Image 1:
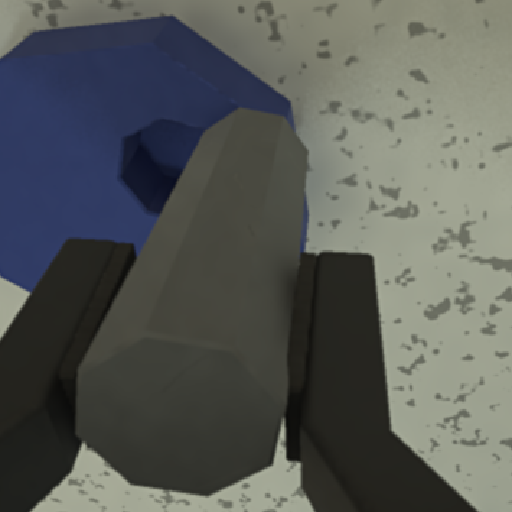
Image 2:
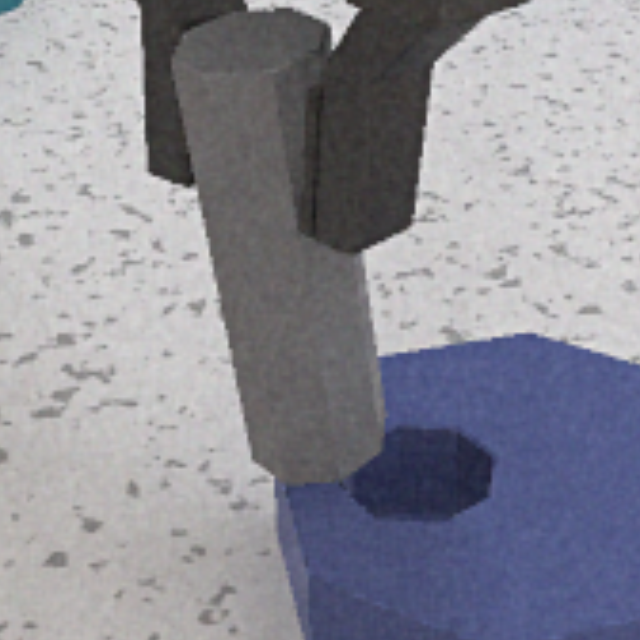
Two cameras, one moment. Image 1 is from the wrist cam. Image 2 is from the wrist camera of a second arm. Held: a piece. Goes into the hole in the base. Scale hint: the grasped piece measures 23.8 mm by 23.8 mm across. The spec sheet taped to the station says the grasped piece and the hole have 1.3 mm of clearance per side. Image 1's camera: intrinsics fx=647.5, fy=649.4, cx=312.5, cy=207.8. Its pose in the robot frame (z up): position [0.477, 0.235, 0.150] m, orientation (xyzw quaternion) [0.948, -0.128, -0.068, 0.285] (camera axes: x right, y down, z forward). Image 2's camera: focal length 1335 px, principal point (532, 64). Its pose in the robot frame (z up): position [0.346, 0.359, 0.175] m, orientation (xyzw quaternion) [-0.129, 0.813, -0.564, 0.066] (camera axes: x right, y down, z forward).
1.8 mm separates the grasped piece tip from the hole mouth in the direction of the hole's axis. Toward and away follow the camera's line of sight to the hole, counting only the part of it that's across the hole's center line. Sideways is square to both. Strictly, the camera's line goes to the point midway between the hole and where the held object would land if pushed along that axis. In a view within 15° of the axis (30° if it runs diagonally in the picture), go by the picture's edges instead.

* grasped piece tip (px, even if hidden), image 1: (253, 160)
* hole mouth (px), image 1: (177, 174)
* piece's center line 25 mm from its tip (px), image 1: (240, 207)
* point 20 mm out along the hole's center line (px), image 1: (155, 222)
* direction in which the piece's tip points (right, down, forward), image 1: [0.02, -0.44, 0.90]
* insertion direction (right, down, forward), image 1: [0.06, -0.56, 0.83]
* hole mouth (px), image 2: (419, 469)
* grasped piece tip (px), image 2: (320, 438)
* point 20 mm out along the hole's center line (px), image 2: (420, 375)
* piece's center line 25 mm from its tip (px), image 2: (301, 329)
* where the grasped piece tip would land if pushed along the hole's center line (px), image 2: (320, 446)
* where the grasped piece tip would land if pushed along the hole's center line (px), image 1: (254, 156)

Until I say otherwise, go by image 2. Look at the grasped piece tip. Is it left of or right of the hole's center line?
left

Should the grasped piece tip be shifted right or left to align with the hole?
right

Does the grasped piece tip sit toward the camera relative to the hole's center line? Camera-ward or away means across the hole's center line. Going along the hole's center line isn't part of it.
no

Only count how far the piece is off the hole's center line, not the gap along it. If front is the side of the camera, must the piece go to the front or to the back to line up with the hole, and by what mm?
To the front, 7.9 mm.

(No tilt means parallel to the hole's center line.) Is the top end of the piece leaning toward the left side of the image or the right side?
Left side

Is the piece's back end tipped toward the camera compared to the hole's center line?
yes

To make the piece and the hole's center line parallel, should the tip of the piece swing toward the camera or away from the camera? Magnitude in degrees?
5° toward

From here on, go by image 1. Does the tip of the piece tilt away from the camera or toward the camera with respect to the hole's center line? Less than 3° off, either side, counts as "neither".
away
